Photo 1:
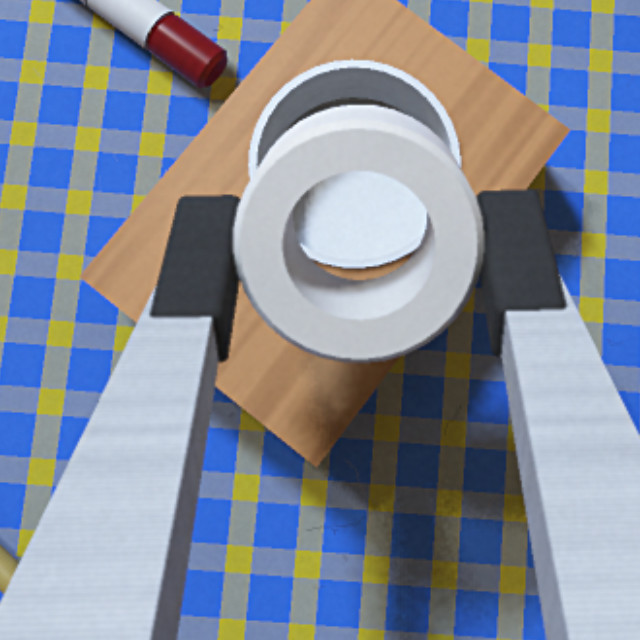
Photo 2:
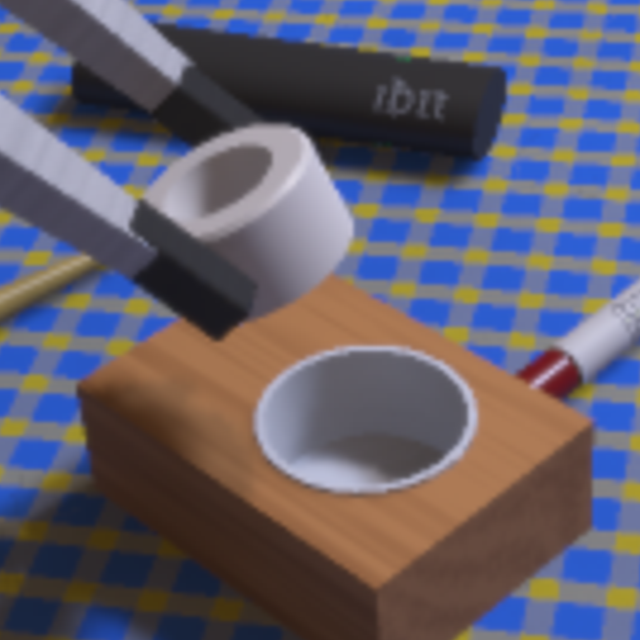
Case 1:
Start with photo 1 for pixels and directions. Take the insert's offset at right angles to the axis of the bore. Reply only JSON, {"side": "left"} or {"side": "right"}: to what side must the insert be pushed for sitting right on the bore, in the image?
{"side": "left"}

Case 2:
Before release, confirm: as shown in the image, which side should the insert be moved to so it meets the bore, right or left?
Left

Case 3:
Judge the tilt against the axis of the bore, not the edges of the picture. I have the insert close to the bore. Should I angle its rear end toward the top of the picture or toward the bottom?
Top

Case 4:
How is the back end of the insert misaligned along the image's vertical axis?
Tilted down

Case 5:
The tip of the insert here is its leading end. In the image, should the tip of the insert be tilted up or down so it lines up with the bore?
down

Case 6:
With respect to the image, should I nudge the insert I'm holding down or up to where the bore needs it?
up
